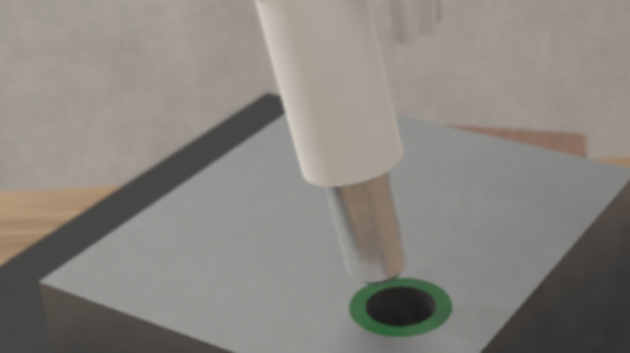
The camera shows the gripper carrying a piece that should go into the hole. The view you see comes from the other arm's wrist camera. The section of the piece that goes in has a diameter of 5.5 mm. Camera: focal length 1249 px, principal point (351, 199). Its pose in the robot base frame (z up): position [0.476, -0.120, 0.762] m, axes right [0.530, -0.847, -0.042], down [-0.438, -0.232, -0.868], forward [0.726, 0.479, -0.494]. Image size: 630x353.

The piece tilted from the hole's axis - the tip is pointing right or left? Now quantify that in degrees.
10° right
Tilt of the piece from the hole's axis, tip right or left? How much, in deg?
10° right
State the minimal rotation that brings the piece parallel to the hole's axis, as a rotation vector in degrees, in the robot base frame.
[10, 4, 0]
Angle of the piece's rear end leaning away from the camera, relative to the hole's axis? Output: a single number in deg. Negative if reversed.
2
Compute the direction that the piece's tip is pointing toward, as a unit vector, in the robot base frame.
[0.06, -0.17, -0.98]
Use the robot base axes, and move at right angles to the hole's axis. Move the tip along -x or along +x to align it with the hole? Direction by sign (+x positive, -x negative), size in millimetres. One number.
0.5
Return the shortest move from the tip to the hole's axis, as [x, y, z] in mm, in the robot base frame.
[0.5, -1.6, 0.0]
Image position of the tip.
(380, 272)
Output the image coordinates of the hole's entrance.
(400, 306)
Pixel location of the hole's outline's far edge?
(399, 286)
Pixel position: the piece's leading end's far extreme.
(380, 261)
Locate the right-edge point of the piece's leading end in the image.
(402, 268)
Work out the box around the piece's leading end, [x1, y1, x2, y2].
[359, 260, 401, 284]
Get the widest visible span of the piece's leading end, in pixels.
44
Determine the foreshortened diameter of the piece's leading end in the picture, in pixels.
22
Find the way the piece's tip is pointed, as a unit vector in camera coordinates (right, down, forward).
[0.22, 0.87, 0.45]
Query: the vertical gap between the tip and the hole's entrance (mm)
3.3
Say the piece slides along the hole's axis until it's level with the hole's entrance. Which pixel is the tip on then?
(381, 304)
